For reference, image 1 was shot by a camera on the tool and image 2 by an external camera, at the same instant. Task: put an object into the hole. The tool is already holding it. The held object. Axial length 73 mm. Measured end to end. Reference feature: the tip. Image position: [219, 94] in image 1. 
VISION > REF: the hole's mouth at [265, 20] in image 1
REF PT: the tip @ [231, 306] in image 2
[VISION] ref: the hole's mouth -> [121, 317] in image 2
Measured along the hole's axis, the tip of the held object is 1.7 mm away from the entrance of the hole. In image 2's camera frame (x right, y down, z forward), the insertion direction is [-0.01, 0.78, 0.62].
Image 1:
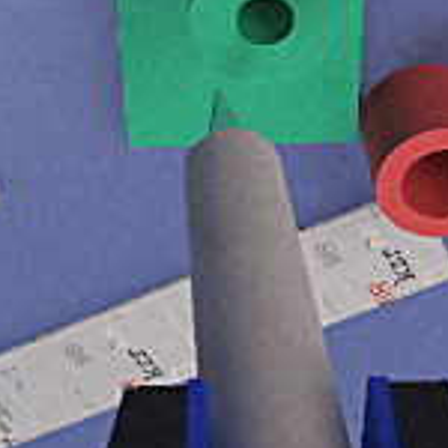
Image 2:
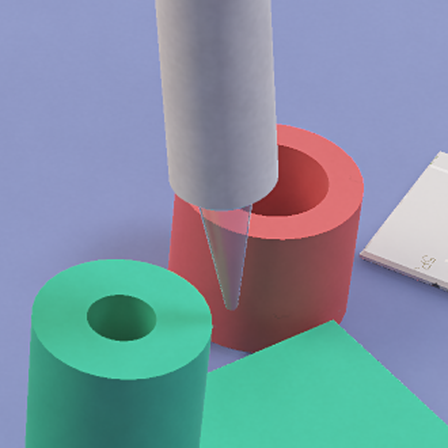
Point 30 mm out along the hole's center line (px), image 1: [282, 188]
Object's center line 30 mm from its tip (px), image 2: [216, 65]
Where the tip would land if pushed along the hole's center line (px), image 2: [230, 319]
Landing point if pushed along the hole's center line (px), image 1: [219, 86]
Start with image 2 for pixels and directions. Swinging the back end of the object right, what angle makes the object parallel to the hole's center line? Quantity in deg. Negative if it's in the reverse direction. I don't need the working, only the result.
+7
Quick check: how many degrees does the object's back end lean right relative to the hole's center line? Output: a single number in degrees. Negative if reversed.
-7
